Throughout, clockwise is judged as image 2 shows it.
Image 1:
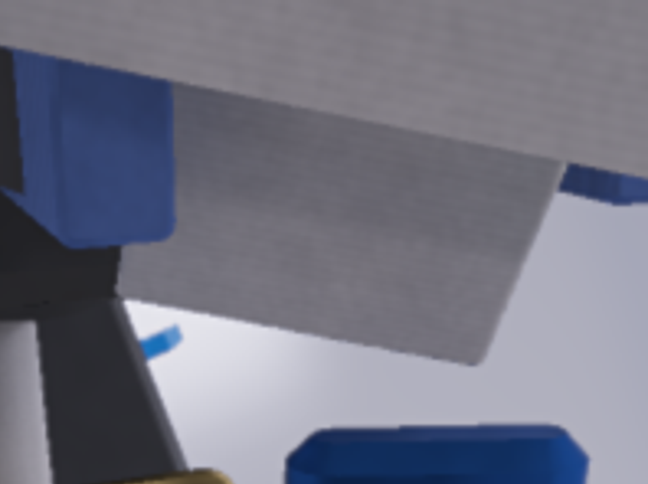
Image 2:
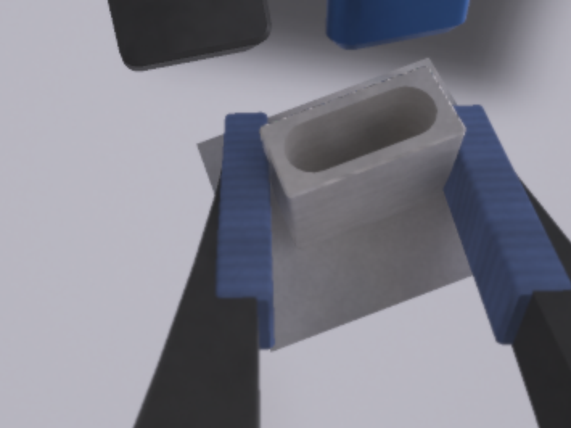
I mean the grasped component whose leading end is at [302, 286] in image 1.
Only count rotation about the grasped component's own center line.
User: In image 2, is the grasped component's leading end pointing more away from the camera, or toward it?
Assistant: toward
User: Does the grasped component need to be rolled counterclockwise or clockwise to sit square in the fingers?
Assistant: clockwise
